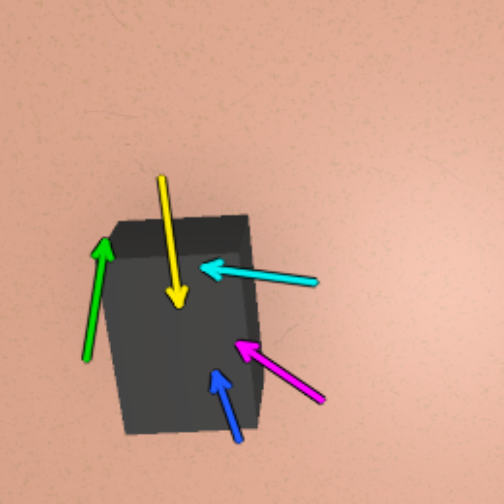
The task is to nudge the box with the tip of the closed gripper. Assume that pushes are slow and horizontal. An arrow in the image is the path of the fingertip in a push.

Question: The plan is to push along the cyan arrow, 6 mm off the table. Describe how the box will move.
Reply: It slides, and turns counterclockwise by about 40° (seen from above).

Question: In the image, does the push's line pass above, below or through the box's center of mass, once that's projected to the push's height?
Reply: Above it

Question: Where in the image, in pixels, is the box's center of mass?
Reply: [187, 323]

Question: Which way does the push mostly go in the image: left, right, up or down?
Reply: left

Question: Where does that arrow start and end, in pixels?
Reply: From [314, 282] to [204, 267]
